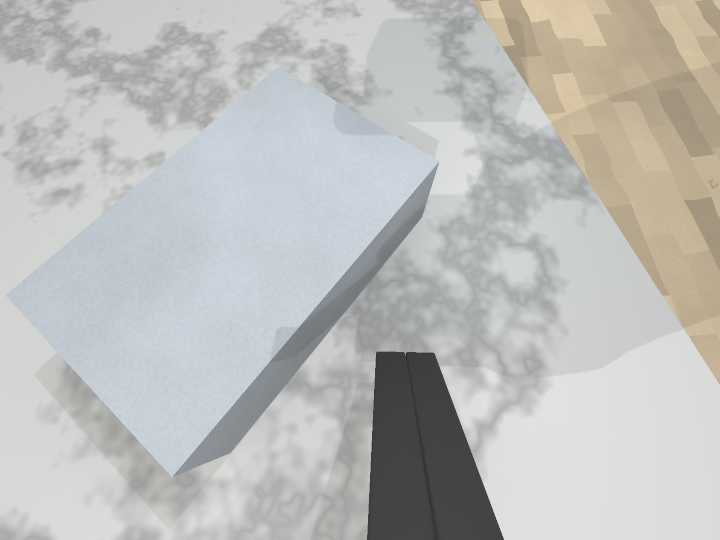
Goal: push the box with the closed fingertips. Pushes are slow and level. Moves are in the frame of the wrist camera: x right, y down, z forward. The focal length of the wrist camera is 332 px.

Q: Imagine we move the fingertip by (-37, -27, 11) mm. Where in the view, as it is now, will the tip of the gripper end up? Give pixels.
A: (274, 267)

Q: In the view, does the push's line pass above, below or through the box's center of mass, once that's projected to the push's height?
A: Through it

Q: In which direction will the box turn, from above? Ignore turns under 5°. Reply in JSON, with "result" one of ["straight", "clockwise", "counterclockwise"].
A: {"result": "straight"}
